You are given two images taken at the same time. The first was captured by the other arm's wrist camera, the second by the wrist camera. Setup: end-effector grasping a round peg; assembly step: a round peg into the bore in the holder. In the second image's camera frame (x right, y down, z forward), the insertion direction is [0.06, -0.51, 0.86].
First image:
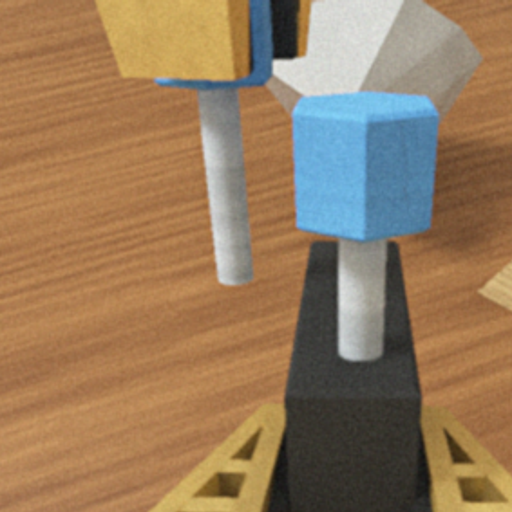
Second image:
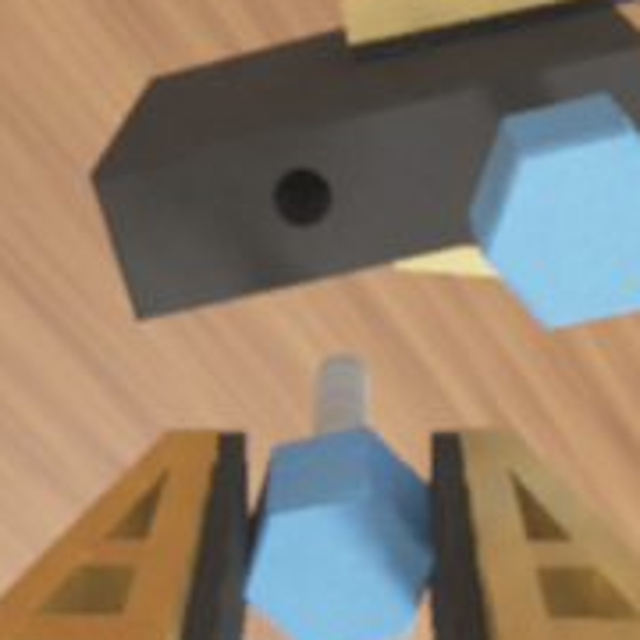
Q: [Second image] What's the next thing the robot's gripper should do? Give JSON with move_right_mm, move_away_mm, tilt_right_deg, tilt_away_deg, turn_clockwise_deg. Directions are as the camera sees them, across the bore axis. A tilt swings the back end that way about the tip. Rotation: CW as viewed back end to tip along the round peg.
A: {"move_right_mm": -5.1, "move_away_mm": -18.8, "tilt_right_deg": 0, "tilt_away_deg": 0, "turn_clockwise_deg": 0}
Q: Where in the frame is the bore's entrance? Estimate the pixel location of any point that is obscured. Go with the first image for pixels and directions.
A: [360, 281]
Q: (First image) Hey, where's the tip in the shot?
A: [236, 278]
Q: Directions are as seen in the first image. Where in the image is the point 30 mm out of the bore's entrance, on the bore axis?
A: [363, 59]
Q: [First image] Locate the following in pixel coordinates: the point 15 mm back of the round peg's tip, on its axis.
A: [226, 178]
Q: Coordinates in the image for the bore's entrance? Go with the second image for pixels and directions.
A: [302, 198]
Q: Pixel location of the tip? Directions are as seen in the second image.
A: [342, 377]
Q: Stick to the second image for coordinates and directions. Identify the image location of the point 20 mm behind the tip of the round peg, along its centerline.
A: [340, 465]
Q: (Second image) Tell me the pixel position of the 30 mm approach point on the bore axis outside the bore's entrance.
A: [289, 308]
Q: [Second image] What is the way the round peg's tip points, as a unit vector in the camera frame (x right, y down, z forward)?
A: [0.06, -0.51, 0.86]
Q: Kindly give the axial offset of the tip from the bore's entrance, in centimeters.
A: 0.0
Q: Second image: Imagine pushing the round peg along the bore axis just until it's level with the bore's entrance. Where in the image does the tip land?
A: [342, 376]
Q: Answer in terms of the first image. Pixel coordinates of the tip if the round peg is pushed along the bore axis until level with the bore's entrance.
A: [236, 279]
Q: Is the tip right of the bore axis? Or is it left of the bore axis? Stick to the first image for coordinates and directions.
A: Left
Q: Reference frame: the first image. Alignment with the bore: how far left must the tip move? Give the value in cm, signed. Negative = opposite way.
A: -1.9
